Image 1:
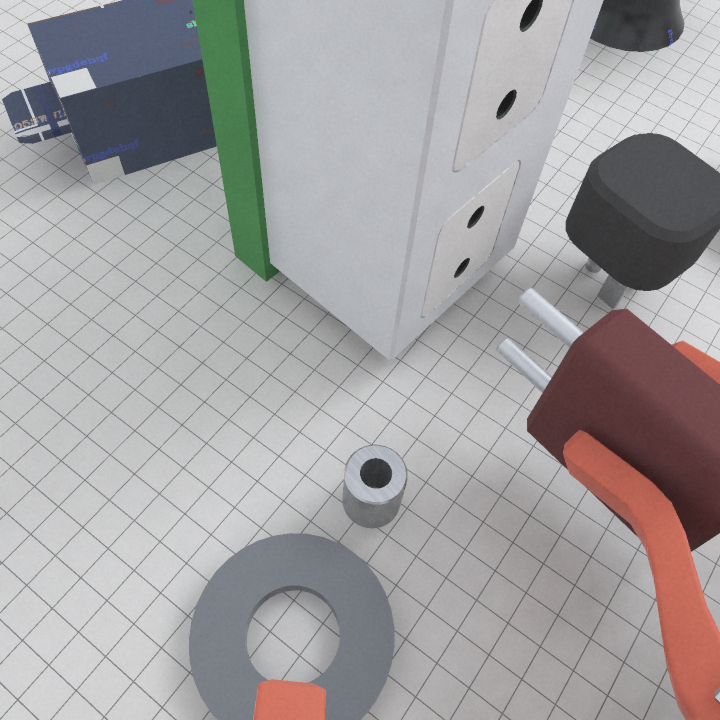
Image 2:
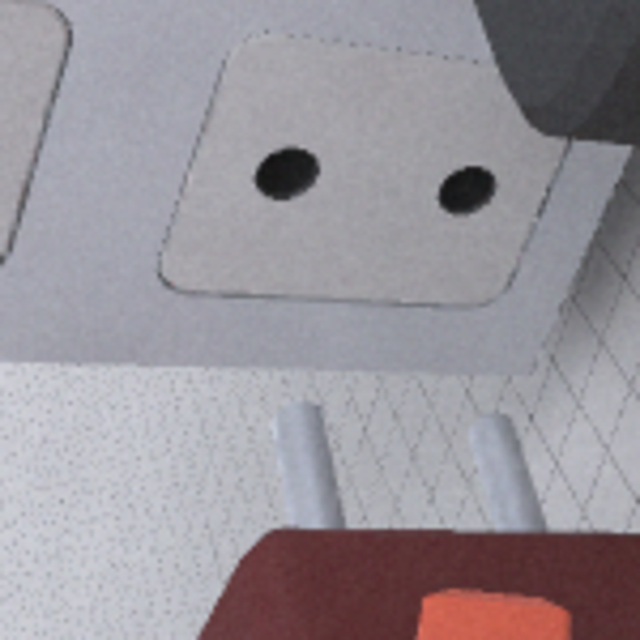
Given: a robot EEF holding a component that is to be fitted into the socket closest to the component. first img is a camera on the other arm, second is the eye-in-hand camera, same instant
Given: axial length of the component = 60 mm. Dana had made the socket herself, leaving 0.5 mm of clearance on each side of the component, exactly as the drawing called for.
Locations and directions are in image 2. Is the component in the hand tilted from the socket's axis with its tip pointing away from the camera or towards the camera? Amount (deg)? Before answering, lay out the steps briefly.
If it were straight, the component would be seen about 48° from end-on
It's seen about 53° from end-on
Its tail end leans 53 - 48 = 5° away from the camera, so its tip points towards the camera
Answer: towards, 5°

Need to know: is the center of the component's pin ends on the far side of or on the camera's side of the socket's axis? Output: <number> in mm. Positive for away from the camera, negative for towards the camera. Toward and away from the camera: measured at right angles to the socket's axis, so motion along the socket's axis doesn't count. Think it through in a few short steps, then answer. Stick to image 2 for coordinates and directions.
Image 2: tip at (396, 419), socket at (380, 182)
Image 1: tip at (512, 320), socket at (468, 243)
Let g be the gap along the axis, d the offset away from image 2's camera, and s the offset to the right in image 2
s ≈ -5.9 mm
In image 2 it looks 20.2 mm out along the axis: 0.64 g + 0.76 d + 0.02 s = 20.2
In image 1 it looks 18.2 mm out along the axis: 0.95 g - 0.03 d + 0.3 s = 18.2
Solving: g = 21.3 mm, d = 8.8 mm
Answer: 8.8

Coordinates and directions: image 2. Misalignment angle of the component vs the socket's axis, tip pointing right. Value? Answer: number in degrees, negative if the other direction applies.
3

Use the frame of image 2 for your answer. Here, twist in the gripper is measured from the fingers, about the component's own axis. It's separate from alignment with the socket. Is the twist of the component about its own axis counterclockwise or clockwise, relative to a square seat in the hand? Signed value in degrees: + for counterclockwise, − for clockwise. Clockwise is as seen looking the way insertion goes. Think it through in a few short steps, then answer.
Across its tip, its midline runs from (273, 413) to (508, 425)
Square in the fingers, that would run from (264, 441) to (519, 399)
So it's rolled about 18° clockwise
Answer: -18

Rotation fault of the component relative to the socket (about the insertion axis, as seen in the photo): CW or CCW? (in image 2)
CW

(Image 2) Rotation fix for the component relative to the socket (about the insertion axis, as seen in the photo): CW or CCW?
CCW

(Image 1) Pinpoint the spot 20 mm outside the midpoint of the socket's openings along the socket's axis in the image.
(535, 291)

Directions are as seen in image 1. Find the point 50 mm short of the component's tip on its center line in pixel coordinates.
(692, 480)

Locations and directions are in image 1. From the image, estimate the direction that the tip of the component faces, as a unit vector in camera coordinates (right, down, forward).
[-0.65, -0.67, 0.36]

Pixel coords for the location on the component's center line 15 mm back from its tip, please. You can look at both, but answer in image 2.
(433, 566)

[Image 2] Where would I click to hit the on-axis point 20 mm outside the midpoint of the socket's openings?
(432, 319)

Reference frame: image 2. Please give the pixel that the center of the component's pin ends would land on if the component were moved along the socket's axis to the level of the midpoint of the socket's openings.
(345, 267)

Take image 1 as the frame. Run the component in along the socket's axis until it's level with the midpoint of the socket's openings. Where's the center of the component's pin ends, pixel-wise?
(441, 267)

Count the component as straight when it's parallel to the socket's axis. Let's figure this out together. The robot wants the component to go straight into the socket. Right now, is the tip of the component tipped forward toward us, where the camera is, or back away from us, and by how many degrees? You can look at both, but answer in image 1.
Back away from us, 4 degrees.

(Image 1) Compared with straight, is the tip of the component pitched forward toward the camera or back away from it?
The tip is pitched back away from the camera.
